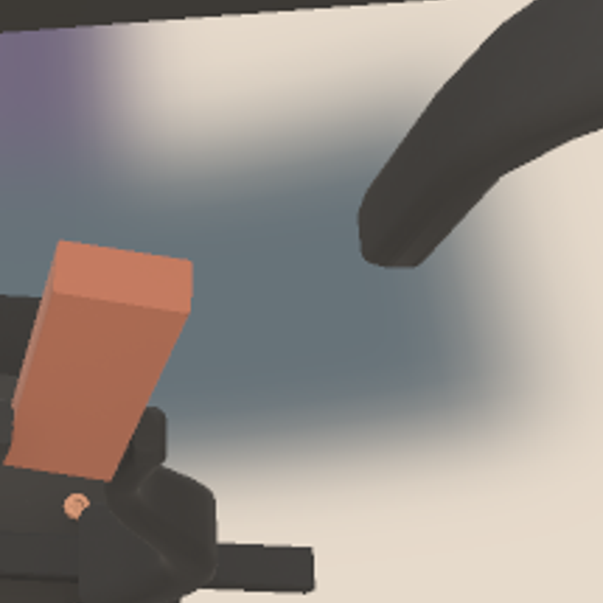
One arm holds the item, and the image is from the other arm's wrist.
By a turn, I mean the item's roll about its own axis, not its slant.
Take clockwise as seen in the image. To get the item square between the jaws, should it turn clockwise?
no
